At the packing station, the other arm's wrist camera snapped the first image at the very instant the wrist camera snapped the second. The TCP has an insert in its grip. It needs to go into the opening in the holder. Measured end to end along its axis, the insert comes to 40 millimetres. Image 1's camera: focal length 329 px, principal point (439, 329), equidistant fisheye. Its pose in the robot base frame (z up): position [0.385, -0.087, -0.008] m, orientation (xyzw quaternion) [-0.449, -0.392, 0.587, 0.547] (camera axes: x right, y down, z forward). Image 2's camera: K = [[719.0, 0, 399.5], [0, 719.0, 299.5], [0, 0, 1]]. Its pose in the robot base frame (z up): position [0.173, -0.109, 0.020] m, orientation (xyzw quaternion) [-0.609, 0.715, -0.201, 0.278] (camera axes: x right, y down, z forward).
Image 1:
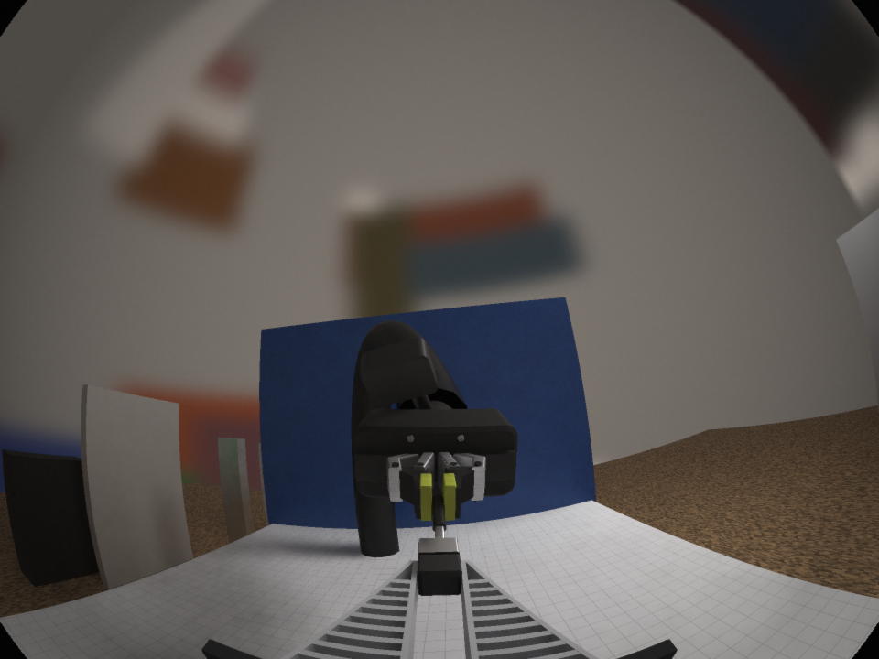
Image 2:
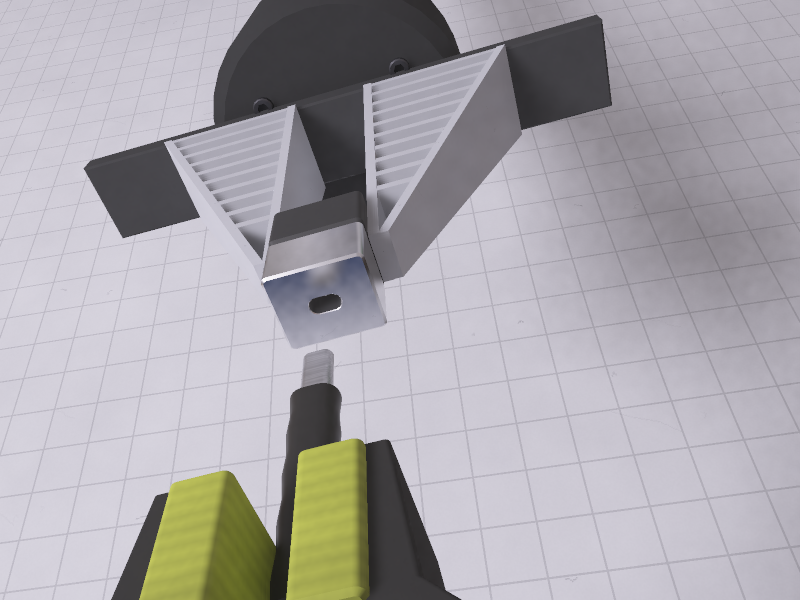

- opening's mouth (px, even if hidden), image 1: (438, 549)
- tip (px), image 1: (440, 539)
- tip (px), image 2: (318, 356)
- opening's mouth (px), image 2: (325, 304)
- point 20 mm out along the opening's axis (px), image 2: (320, 388)
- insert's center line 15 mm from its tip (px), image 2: (314, 429)
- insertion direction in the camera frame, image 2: [-0.06, -0.54, 0.84]
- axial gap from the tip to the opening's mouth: 10.5 mm
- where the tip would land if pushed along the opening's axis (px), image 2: (321, 314)
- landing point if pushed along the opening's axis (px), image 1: (441, 552)

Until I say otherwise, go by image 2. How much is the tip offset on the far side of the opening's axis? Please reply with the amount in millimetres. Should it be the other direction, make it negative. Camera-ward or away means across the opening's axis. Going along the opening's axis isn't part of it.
2.0

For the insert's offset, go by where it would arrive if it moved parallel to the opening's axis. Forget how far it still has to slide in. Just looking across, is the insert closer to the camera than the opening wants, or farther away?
farther away

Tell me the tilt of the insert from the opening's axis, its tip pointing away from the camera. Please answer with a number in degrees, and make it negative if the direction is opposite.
0

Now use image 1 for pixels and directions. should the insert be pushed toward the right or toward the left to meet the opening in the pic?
toward the left
